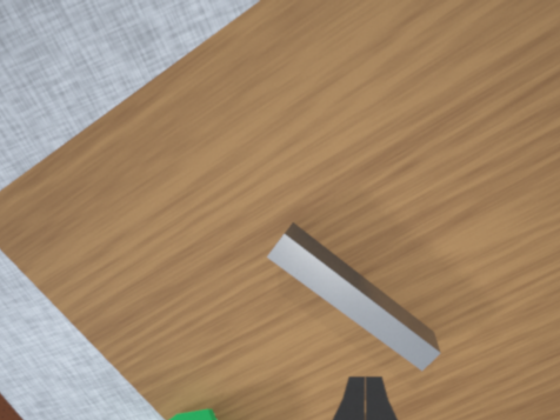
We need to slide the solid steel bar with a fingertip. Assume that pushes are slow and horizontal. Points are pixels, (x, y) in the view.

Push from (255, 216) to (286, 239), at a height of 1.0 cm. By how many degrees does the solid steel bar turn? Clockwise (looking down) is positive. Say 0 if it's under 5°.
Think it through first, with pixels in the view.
In the view, it goes mostly right.
The center of mass is at (359, 298).
The push's line passes through the center of mass.
Pushing right, through the center of mass, slides it with almost no turn.
Answer: 0
